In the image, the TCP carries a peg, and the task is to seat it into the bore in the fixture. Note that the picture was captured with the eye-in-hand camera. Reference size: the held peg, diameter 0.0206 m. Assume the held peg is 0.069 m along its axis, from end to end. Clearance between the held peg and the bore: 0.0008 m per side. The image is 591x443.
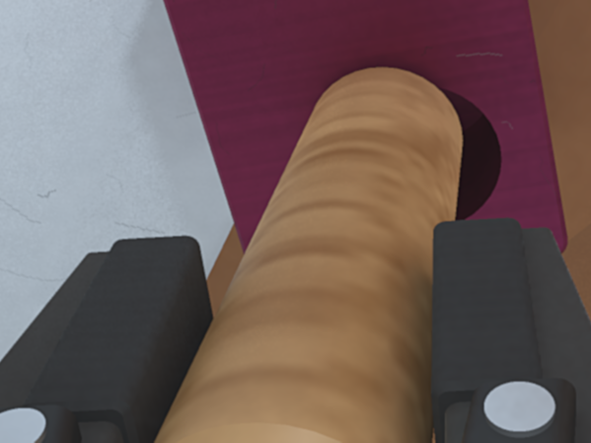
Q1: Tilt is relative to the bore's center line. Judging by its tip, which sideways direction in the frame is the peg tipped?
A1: Right
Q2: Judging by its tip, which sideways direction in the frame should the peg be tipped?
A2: Left
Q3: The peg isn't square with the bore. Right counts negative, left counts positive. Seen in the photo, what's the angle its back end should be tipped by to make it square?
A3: -2°
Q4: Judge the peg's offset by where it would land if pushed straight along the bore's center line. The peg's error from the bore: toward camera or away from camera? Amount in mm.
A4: Toward camera, 3 mm.
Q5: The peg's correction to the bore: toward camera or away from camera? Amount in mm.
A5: Away from camera, 3 mm.
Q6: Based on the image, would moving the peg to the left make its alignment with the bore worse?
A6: Yes
